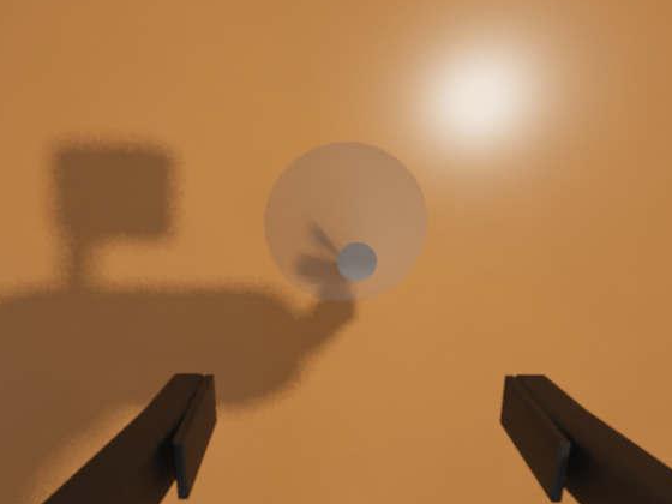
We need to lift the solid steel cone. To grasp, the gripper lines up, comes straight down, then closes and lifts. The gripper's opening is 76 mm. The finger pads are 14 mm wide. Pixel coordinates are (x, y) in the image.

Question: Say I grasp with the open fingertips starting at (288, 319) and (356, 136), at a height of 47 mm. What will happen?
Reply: It slips out of the fingers as they lift.
